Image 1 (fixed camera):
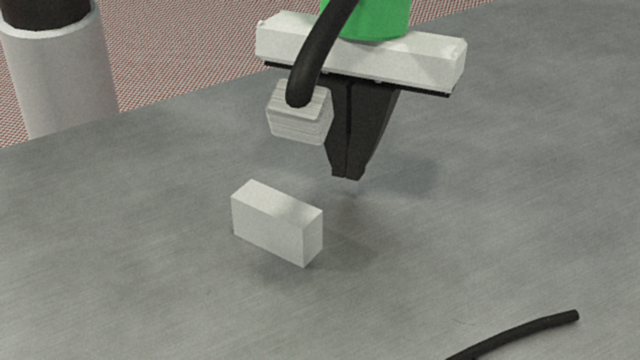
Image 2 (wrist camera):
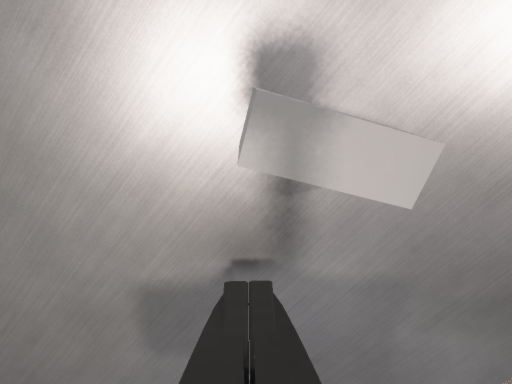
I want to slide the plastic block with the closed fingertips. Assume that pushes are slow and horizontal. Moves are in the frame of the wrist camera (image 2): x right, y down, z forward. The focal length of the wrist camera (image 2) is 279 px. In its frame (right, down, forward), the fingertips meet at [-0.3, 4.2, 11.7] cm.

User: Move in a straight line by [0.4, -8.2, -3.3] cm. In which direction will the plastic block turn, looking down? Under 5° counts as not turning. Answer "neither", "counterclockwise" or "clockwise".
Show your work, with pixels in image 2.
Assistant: The push goes from [248, 292] to [257, 59].
In image 2, it goes mostly up.
The center of mass is at [326, 143].
The push's line passes left of the center of mass.
Pushing up, left of the center of mass, turns it clockwise.
Answer: clockwise
